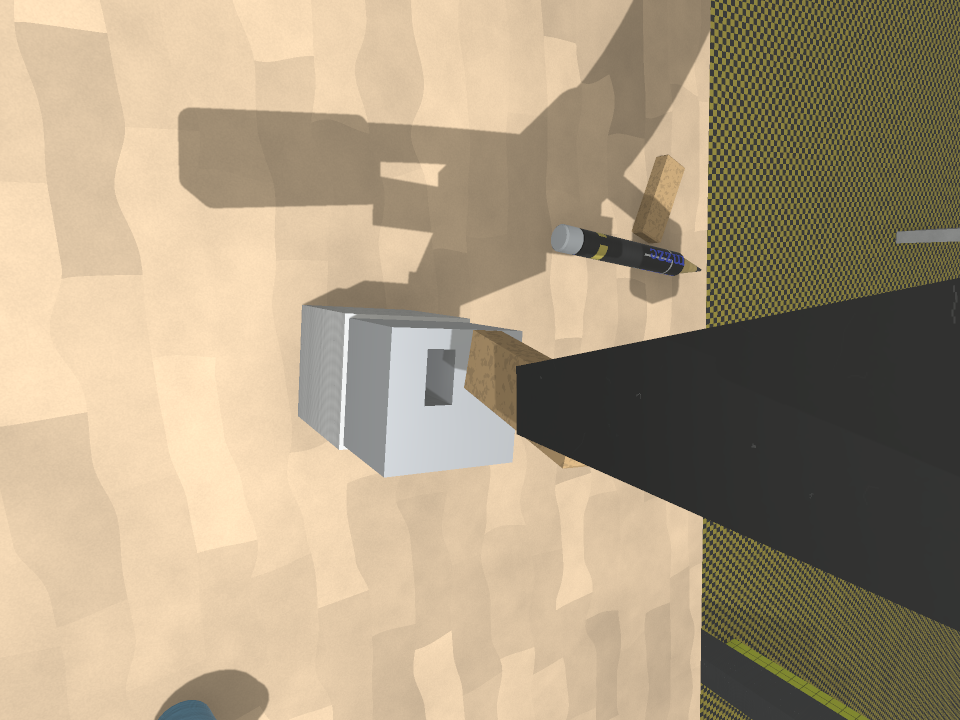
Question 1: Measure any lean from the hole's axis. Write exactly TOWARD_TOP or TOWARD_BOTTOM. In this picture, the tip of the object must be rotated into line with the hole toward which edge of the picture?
TOWARD_BOTTOM

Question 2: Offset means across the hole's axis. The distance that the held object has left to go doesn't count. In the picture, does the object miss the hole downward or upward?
It misses upward in the picture.
